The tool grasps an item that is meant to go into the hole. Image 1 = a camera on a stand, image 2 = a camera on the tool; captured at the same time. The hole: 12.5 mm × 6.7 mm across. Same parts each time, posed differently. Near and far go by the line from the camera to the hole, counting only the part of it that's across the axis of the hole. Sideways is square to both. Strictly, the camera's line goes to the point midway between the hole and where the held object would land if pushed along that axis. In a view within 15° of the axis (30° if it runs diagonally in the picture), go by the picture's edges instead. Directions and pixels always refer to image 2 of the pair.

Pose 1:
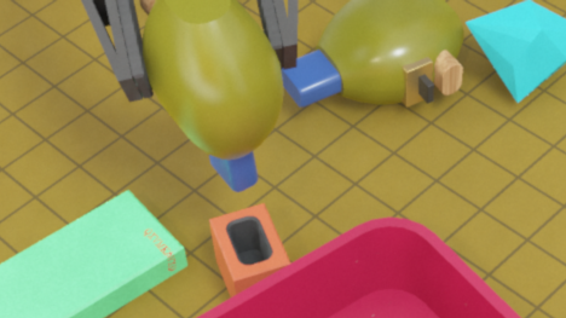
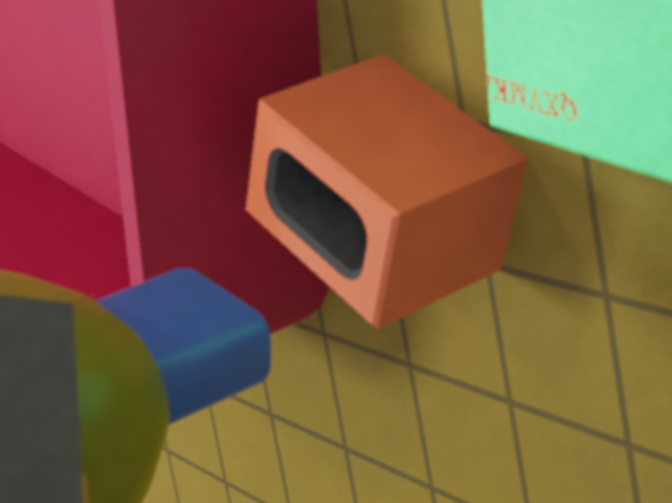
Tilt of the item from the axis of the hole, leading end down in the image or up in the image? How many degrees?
1 degree down

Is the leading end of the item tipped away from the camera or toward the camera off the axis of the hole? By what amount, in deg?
3 degrees away

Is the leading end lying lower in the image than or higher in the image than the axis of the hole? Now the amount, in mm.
5.4 mm lower
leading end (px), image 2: [224, 321]

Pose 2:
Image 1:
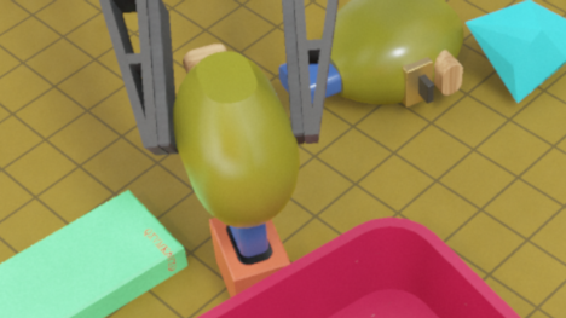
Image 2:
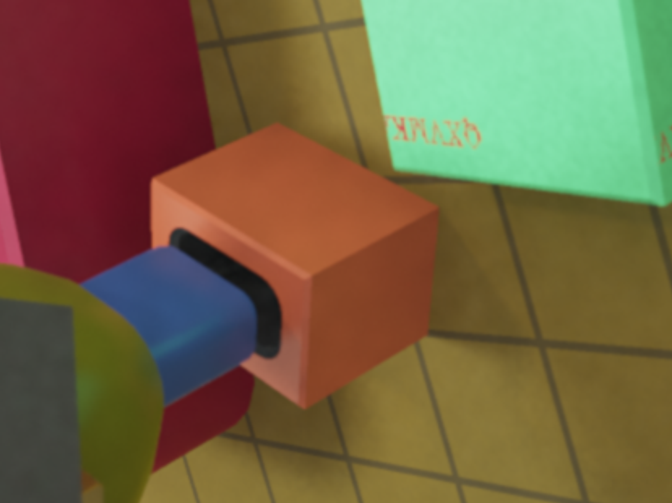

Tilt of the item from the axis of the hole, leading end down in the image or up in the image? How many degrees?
0 degrees

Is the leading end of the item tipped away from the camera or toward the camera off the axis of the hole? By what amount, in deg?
0 degrees

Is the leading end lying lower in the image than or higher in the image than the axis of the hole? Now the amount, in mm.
0.1 mm higher
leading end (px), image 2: [207, 299]
